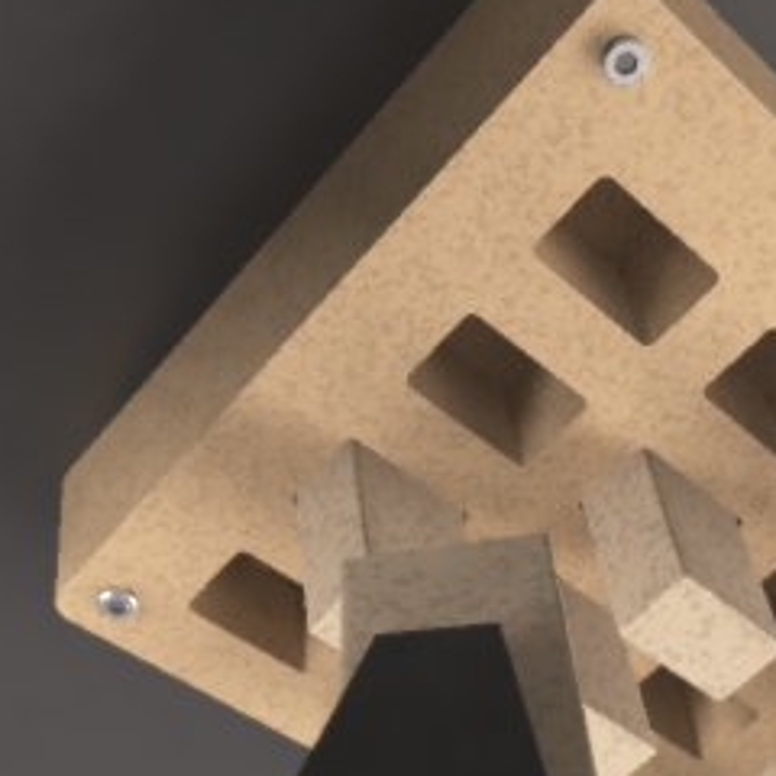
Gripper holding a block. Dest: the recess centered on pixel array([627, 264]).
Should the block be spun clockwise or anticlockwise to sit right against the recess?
clockwise
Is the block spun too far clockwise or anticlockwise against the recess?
anticlockwise
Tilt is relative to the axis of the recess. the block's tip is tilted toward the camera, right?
no
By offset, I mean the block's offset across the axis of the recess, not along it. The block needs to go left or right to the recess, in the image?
Right
